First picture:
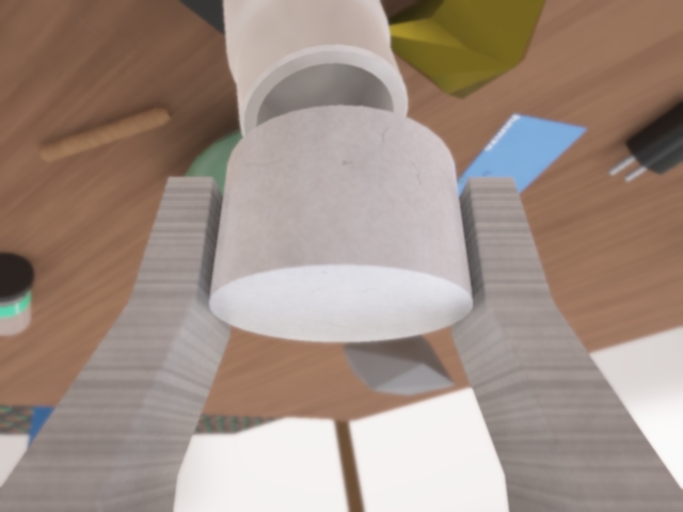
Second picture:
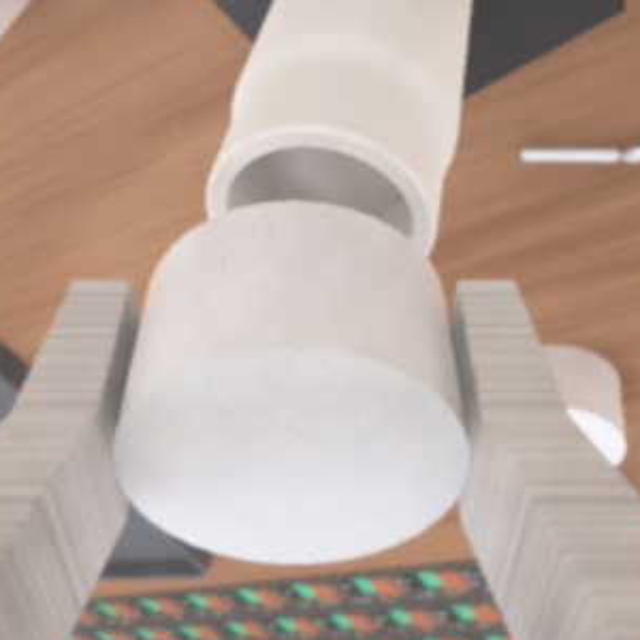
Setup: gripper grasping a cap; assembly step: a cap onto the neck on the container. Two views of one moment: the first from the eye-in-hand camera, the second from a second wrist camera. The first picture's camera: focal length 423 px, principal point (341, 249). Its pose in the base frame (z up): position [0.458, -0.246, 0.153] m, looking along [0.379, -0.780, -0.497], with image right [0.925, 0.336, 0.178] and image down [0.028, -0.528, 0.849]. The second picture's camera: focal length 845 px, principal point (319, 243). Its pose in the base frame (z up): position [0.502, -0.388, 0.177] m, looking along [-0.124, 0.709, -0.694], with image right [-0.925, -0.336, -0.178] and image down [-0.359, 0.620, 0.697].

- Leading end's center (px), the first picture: (341, 184)
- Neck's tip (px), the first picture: (326, 124)
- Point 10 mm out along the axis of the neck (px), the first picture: (334, 160)
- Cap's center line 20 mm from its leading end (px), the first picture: (341, 288)
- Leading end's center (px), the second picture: (296, 318)
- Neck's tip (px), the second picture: (318, 222)
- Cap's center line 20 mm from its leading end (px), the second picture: (292, 438)
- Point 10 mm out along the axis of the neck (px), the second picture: (305, 270)
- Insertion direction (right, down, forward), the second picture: [0.18, -0.70, 0.69]
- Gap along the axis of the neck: 0.0173 m
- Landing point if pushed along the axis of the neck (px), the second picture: (319, 230)
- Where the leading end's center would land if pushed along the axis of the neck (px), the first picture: (325, 118)
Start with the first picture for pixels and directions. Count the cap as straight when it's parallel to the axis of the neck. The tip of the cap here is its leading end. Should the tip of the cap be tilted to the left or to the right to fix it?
The tip should be tilted to the left.
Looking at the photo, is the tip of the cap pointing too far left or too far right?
It's pointing too far right.
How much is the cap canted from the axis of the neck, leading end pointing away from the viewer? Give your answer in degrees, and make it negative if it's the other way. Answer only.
-4.1
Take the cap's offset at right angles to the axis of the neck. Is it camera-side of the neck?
Yes.
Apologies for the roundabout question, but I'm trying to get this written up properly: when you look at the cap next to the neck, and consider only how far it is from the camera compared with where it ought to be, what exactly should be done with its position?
Move it farther from the camera
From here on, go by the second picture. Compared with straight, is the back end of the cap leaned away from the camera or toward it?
Toward the camera
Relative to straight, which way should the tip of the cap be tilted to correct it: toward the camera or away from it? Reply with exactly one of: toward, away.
toward
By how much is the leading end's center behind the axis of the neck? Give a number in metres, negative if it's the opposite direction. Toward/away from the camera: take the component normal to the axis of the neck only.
0.0017
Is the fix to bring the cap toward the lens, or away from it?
Toward the lens, 1.7 mm.
